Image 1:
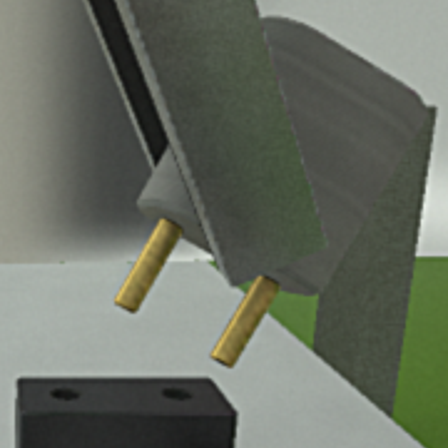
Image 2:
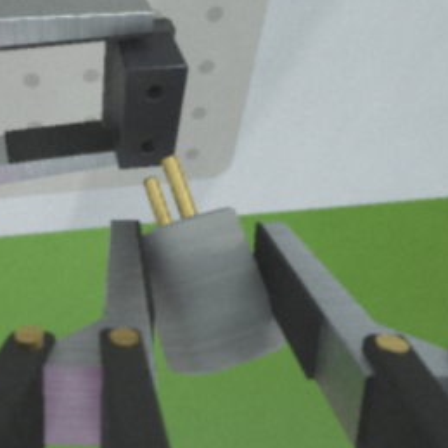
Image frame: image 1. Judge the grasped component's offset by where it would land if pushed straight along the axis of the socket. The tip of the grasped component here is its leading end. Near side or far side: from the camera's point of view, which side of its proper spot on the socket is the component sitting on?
Far side
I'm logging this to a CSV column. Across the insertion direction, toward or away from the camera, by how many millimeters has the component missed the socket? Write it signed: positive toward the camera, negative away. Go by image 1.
-2.0
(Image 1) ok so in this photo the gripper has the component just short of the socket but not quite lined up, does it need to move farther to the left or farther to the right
farther to the left
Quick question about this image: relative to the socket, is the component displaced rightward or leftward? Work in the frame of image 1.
It's displaced rightward.
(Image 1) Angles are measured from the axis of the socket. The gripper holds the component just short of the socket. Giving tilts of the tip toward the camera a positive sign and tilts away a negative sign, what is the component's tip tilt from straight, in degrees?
+18°
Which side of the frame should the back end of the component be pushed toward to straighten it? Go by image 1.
Left
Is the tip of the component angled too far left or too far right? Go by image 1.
Too far left
